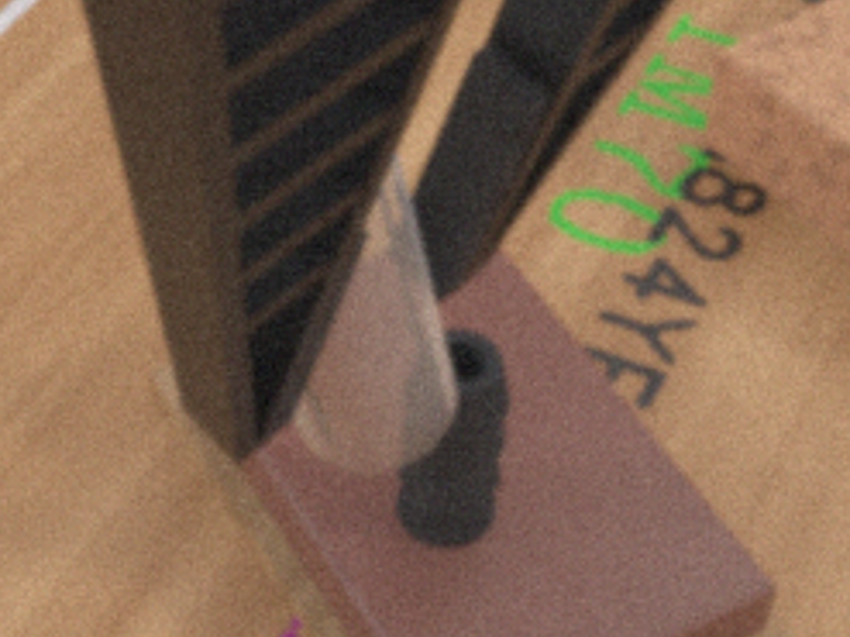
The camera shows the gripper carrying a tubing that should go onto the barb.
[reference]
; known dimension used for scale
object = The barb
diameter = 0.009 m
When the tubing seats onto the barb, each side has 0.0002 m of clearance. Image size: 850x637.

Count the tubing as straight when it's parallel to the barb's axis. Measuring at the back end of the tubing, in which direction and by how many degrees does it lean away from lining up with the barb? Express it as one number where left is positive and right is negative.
+10.3°
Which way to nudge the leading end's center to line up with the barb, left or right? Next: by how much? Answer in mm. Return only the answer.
Right, 6 mm
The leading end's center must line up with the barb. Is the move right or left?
Right
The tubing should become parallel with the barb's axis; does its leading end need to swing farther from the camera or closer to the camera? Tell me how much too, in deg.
Closer, 9.1 degrees
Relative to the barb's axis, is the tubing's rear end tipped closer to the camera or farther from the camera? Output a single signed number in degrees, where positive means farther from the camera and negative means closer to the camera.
-9.1
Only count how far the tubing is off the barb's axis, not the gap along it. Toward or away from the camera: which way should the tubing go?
Away from the camera
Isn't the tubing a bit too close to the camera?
Yes
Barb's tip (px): [460, 361]
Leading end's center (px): [376, 403]
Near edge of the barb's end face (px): [458, 394]
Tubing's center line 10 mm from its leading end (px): [354, 332]
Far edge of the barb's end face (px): [462, 329]
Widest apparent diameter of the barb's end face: 86 px
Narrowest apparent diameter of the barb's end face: 65 px
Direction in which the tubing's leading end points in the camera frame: [0.13, 0.52, 0.84]
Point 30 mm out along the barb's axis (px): [487, 83]
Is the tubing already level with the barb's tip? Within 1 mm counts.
No
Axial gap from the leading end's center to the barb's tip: 6 mm
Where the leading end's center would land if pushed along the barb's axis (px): [373, 451]
